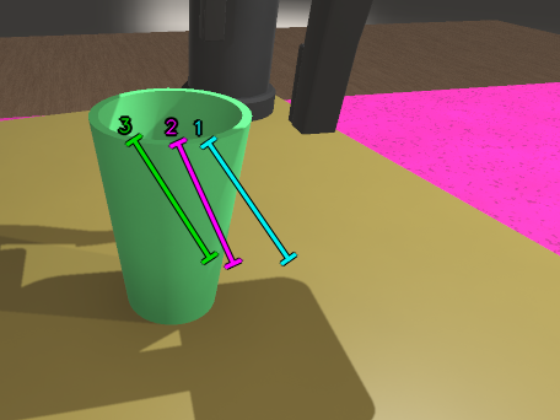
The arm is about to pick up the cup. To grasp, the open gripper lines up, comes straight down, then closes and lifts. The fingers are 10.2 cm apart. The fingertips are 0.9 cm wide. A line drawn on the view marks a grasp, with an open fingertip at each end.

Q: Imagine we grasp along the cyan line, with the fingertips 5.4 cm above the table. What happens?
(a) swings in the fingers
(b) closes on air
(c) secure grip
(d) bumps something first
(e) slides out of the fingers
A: e
